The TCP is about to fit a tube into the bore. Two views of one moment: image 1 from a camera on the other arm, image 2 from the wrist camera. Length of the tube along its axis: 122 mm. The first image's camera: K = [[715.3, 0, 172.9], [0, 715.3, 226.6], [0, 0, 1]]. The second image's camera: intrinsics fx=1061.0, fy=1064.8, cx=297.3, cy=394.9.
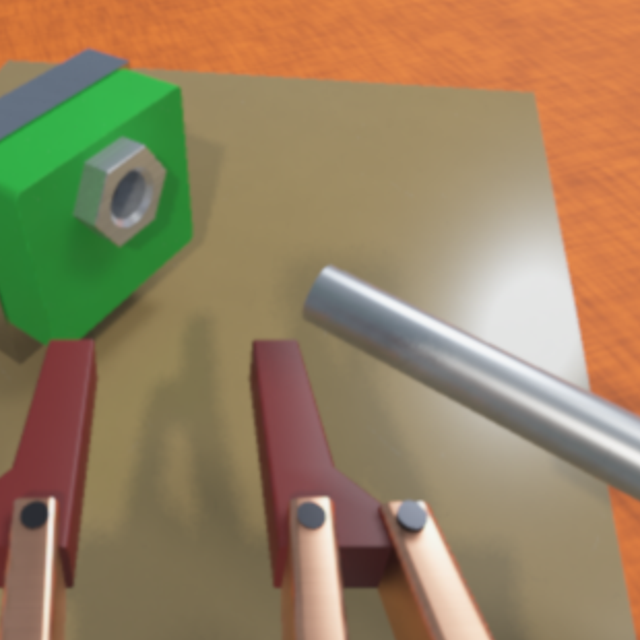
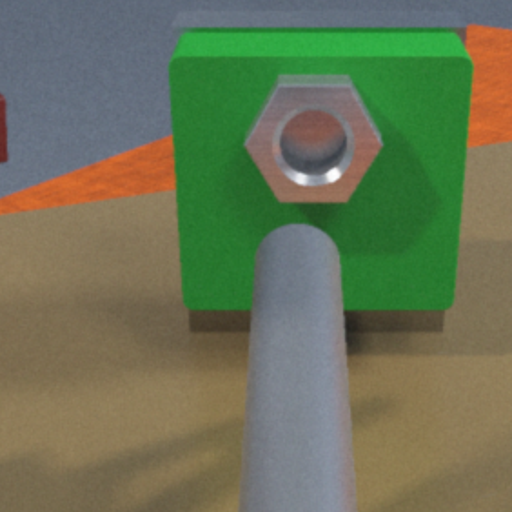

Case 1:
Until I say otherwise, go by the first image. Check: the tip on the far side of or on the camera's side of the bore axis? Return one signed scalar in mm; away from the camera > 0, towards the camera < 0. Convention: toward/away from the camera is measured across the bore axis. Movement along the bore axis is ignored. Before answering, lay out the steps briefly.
The first image: tip at [318, 293], bore at [132, 197]
The second image: tip at [297, 262], bore at [313, 145]
Let g be the gap along the axis, d the offset away from the first image's camera, and s the offset downward in the first image
s ≈ 3.4 mm
In the first image it looks 60.5 mm out along the axis: 0.81 g + 0.58 d = 60.5
In the second image it looks -4.4 mm across the axis (right is positive): 0.64 d - 0.77 s = -4.4
Solving: g = 76.7 mm, d = -2.8 mm
So: -2.8

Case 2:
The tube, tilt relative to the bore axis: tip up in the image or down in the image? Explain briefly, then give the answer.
Tip at [318, 293]
50 mm back along its center line: [489, 380]
If it were straight, that would be at [492, 372]
The difference has a component of 9.3 px down in the image
At about 3.92 px/mm, that's 9.3 / 3.92 = 2.4 mm
Its back end leans asin(2.4 / 50) = 3° that way, so its tip points up in the image
So: Up

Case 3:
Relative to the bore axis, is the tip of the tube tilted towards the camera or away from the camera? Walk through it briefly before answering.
If it were straight, the tube would be seen about 71° from end-on
It's seen about 74° from end-on
Its back end leans 74 - 71 = 3° away from the camera, so its tip points towards the camera
So: Towards
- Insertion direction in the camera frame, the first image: [-0.77, -0.35, 0.53]
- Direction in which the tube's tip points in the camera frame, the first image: [-0.78, -0.41, 0.48]
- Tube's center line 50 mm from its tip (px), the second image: [297, 401]
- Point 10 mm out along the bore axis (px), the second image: [314, 158]
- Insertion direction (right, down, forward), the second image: [0.00, -0.52, 0.86]
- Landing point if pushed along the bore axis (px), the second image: [297, 146]
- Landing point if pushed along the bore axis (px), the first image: [124, 204]

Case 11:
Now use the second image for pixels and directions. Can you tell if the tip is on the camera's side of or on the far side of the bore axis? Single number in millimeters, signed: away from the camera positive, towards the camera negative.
0.1
